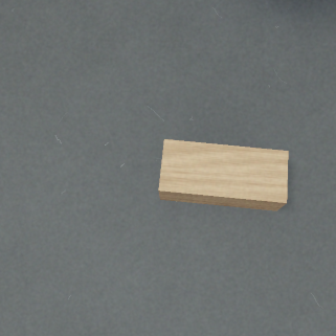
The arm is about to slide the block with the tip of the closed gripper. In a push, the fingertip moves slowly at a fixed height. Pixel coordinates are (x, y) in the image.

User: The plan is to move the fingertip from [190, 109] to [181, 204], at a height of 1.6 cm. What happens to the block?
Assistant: It slides, and turns counterclockwise by about 55° (seen from above).
